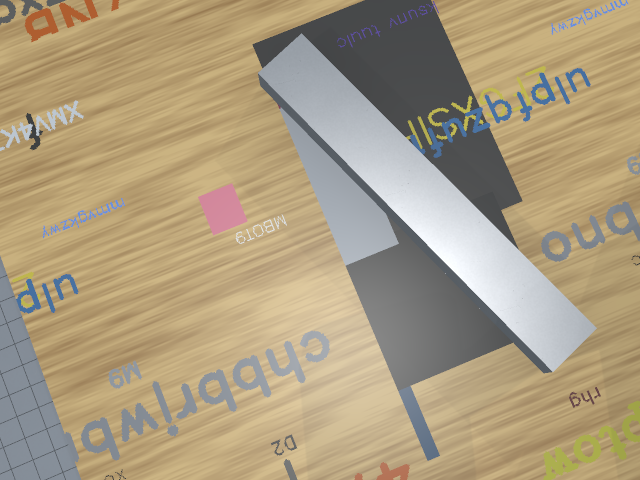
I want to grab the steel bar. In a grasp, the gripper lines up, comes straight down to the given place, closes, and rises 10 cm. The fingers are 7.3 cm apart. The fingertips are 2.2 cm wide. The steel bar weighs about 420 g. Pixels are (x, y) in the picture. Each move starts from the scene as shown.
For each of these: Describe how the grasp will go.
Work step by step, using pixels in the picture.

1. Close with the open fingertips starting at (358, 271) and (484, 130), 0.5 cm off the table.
Way in: clear.
The fingers overlap it by 1.0 cm from their tips.
Width at the pads: 2.3 cm
Once gripped, the pads press on it head-on.
Weight: about 420 g
Center of mass: (421, 201), 0.1 cm horizontally from the middle of where it's gripped
The pads can hold that.
Answer: It's held firmly, and lifts cleanly.

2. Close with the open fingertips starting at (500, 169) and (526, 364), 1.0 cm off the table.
Way in: a finger hits the steel bar at (559, 364).
Answer: A finger hits the steel bar on the way in.

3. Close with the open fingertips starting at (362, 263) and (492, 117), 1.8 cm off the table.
Way in: clear.
Between the pads: nothing. They close 0.3 cm short of it.
Answer: The fingers miss it, and close on air.
